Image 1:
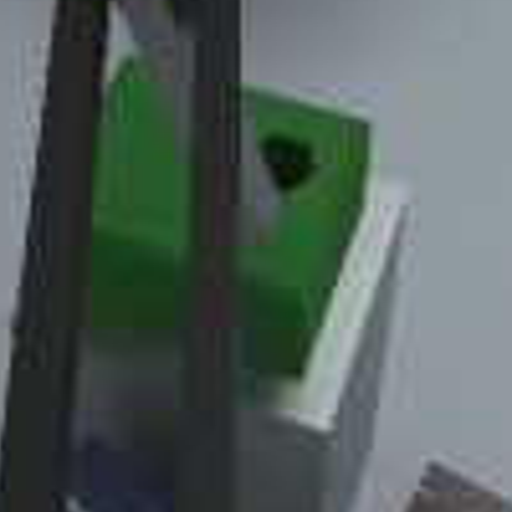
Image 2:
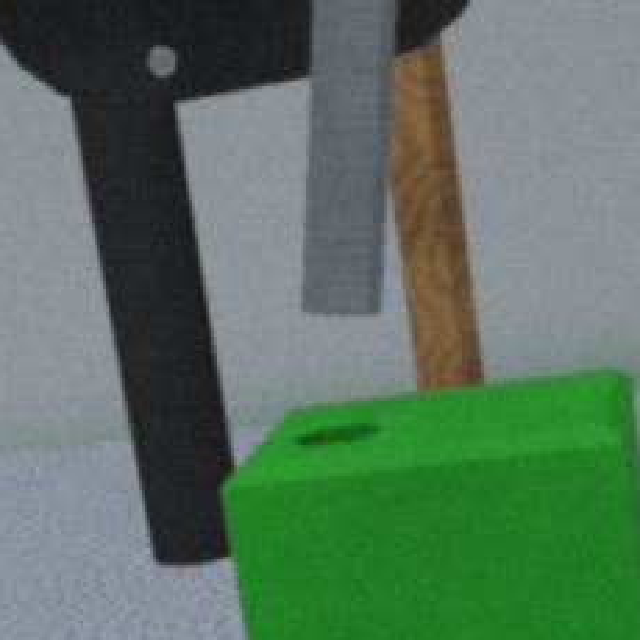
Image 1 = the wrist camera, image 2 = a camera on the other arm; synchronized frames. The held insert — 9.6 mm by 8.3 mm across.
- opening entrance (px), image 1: [281, 162]
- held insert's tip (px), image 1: [249, 211]
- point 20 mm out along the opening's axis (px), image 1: [281, 87]
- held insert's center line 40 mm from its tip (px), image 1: [178, 48]
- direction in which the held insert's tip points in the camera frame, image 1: [0.21, 0.60, 0.77]
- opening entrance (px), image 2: [337, 434]
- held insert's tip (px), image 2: [341, 313]
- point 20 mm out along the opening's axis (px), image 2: [310, 255]
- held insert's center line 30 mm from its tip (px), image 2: [353, 46]
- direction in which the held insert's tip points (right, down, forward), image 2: [-0.02, 0.96, 0.26]
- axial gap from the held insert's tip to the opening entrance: 11.3 mm
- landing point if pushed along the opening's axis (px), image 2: [355, 406]
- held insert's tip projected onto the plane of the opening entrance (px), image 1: [250, 250]
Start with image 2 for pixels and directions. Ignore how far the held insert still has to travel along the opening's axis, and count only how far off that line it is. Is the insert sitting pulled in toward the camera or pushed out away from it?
Pushed out away from the camera, 15.7 mm.
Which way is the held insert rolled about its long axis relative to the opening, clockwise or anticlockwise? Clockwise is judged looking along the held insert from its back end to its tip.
anticlockwise
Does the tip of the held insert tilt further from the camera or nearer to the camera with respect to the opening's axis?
nearer
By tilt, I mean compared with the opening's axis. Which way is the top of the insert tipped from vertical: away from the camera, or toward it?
away
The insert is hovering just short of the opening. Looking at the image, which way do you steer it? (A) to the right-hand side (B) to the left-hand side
B
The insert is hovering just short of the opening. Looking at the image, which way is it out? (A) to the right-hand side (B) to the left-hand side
A
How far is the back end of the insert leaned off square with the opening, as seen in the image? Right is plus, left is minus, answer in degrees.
11°
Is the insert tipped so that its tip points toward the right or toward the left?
Its tip points toward the left.
